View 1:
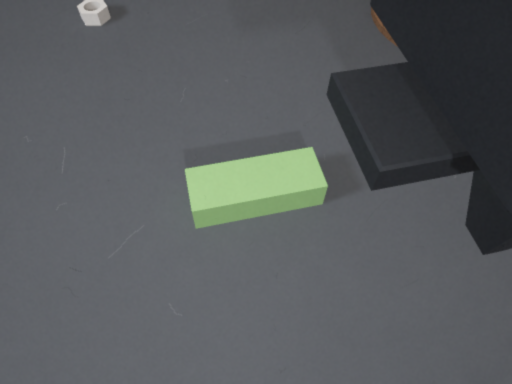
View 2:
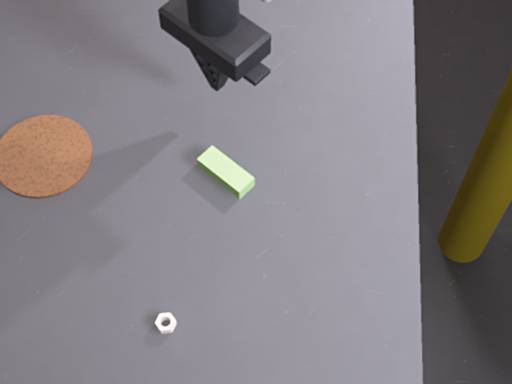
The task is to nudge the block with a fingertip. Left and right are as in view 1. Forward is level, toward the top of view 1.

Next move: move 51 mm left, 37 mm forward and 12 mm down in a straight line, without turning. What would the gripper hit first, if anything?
Nothing
